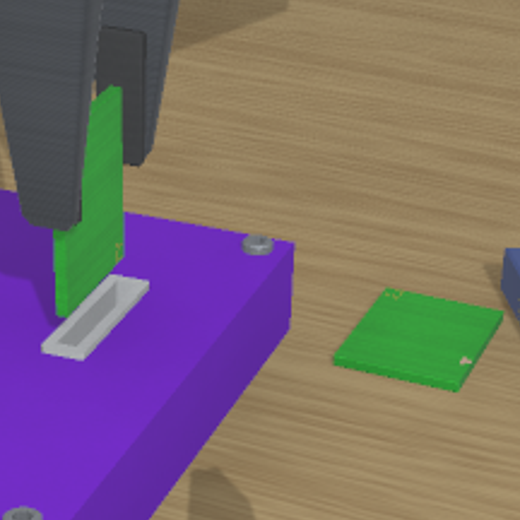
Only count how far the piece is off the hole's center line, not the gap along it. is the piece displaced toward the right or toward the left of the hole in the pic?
toward the left

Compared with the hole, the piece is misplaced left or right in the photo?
Left

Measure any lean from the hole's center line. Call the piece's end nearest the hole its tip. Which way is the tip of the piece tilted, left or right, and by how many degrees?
Right, 2 degrees
